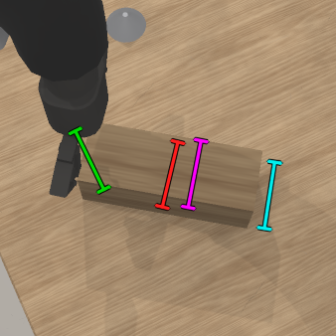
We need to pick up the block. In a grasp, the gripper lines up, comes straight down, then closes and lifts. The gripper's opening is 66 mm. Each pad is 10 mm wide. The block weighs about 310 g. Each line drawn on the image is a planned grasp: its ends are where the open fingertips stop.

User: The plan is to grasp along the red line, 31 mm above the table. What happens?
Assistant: It's held firmly, and lifts cleanly.
